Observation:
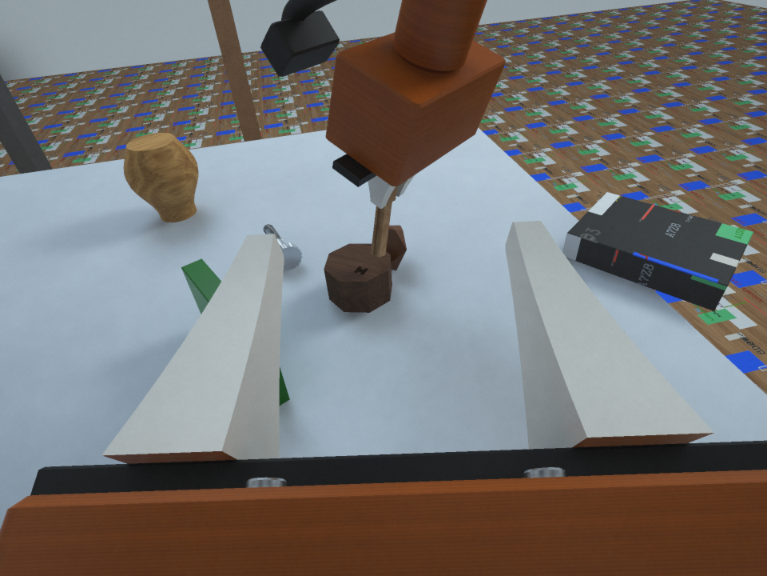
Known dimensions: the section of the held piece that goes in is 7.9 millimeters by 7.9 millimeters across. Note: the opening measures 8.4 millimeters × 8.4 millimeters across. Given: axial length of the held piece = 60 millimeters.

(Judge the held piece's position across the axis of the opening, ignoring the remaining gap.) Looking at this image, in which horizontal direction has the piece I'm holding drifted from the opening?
To the right.

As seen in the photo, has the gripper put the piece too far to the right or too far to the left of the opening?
It has put it too far to the right.

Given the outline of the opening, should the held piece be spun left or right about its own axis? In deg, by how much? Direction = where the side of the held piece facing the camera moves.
Unclear from this view: probably between 3° left and 34° right. I'd look again from closer, or from another side.

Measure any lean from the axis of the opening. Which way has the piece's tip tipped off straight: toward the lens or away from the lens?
Toward the lens, by 15°.

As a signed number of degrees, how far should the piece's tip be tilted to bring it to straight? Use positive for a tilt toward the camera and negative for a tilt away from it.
-15°

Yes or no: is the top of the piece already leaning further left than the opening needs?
no

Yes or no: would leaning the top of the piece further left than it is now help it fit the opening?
yes

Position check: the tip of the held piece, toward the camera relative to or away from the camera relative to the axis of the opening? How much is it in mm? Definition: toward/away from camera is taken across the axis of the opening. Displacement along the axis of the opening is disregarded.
away, 5 mm

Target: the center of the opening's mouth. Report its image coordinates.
x=360, y=270

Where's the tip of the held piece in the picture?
x=378, y=254

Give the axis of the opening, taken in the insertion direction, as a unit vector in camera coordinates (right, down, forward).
[0.06, 0.77, 0.64]

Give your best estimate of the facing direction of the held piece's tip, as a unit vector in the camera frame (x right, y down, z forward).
[-0.12, 0.91, 0.40]

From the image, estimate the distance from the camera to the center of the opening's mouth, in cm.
34.9 cm

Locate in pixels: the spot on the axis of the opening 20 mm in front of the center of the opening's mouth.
x=358, y=248

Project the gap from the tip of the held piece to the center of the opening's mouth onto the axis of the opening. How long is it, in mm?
10 mm

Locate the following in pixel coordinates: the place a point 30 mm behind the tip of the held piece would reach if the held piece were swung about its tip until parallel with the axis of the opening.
x=375, y=220

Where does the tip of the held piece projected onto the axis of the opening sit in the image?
x=359, y=260

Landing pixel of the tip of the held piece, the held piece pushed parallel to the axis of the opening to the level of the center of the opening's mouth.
x=378, y=265
